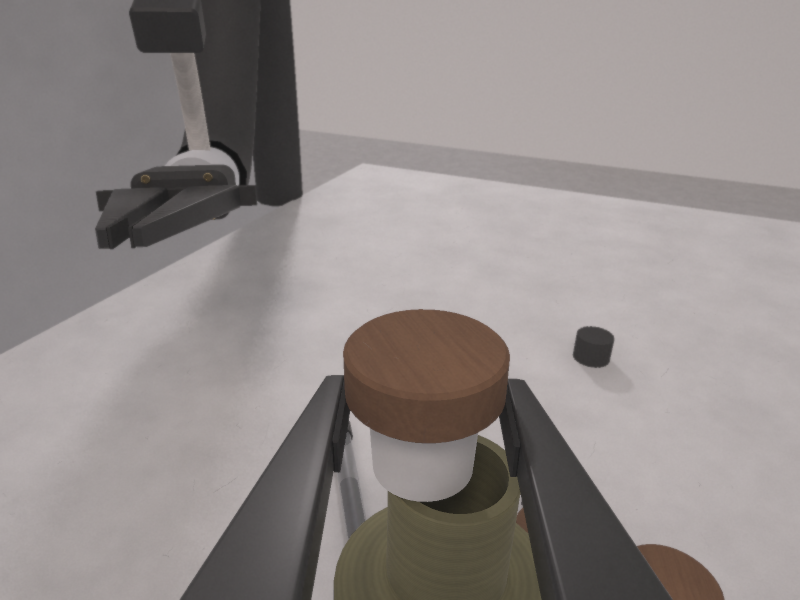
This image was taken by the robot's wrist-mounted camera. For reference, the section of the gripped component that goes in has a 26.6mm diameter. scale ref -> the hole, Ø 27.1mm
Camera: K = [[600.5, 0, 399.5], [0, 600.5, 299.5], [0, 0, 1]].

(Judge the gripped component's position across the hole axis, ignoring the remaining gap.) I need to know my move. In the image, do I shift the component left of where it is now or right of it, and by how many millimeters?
Right of it, 8 mm
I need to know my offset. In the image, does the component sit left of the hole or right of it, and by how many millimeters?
Left of it, 8 mm
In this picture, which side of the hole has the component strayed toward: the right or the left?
It has strayed toward the left.
